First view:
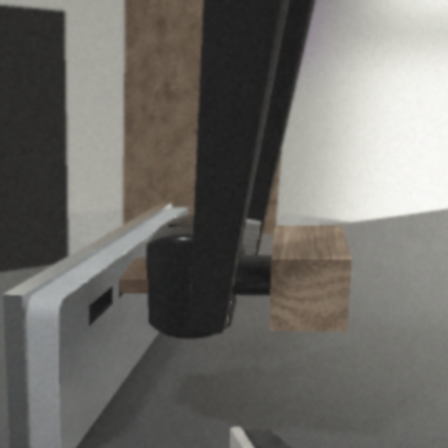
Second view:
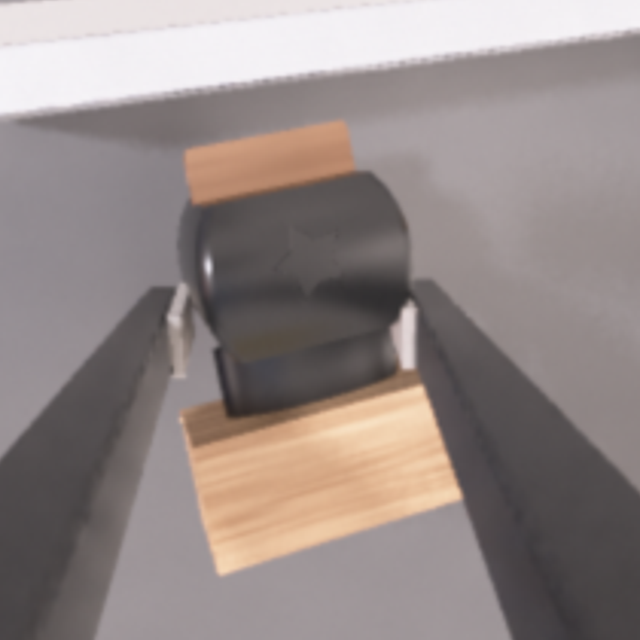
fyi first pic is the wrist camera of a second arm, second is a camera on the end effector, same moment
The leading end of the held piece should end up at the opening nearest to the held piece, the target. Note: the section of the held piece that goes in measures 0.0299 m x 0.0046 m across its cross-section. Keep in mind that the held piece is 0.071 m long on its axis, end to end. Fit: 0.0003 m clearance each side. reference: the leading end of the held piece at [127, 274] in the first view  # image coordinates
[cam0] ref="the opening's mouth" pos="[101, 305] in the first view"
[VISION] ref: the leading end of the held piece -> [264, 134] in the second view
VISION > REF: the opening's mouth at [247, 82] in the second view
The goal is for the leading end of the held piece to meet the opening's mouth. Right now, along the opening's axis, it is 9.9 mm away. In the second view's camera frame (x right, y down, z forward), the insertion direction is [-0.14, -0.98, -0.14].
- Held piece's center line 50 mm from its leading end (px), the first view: [276, 274]
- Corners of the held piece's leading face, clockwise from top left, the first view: [135, 258], [135, 269], [119, 292], [118, 279]
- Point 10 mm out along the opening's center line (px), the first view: [128, 306]
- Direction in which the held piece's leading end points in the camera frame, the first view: [-0.97, -0.03, 0.24]
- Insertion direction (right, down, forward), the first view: [-0.96, -0.09, 0.25]
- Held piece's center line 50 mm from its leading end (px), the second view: [315, 399]
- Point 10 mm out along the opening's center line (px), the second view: [255, 134]
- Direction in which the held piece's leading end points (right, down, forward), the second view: [-0.18, -0.98, -0.11]
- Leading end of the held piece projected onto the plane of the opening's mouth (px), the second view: [256, 79]
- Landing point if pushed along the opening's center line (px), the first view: [100, 272]
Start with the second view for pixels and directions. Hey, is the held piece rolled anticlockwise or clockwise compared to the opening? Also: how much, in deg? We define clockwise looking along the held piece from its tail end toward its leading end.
Anticlockwise, 4°
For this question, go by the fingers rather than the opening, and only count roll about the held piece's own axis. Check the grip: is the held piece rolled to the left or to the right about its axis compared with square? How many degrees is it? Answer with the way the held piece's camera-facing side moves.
Right, 13°
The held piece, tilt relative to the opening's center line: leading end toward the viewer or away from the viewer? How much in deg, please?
Away, 2°
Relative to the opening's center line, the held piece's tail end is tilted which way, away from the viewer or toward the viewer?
Toward
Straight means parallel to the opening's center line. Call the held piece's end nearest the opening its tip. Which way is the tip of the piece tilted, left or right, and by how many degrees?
Left, 2 degrees
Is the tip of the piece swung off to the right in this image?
No.
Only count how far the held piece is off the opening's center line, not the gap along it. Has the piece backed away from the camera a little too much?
No
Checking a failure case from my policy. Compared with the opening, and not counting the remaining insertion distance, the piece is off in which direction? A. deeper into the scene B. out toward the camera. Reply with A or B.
B
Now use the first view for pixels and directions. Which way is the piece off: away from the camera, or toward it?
toward
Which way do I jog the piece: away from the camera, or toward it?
away
